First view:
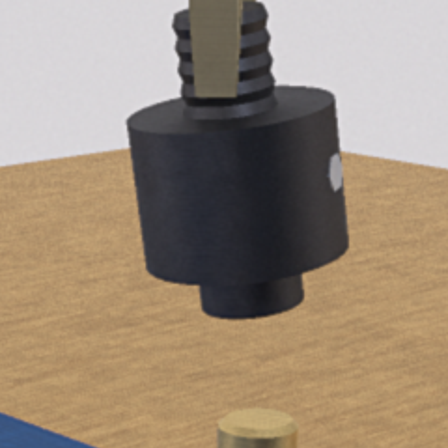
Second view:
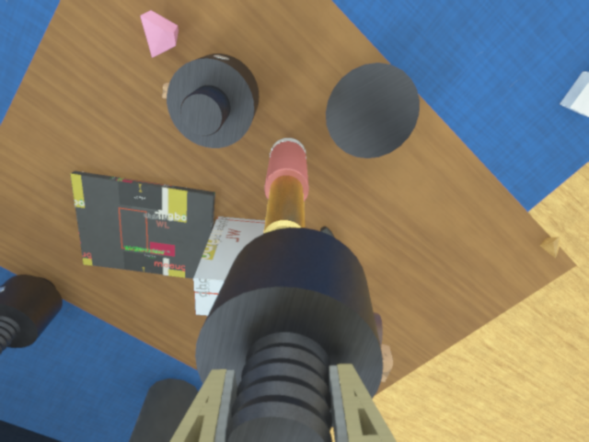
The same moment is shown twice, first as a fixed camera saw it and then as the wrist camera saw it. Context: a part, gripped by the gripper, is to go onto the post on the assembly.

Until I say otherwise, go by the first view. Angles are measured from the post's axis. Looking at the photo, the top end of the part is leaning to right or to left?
left

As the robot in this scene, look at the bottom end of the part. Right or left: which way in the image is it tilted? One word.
right

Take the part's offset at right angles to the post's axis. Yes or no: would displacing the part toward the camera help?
Yes

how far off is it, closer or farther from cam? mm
farther, 7.9 mm

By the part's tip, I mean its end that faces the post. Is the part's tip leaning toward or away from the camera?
It's leaning away from the camera.

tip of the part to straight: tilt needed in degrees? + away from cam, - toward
-3.4°

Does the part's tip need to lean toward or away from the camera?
It needs to lean toward the camera.

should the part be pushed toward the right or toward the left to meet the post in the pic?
toward the right

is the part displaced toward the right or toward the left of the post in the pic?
toward the left
